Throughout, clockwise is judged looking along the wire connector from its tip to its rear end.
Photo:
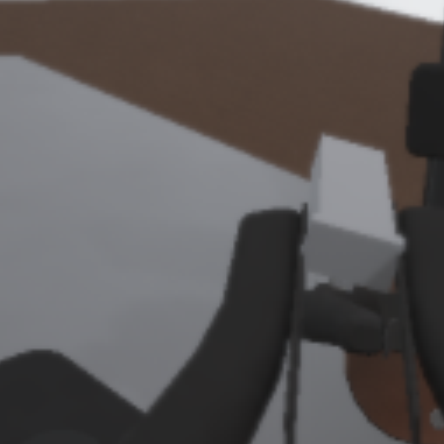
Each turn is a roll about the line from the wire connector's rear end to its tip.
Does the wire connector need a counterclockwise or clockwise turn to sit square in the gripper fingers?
clockwise
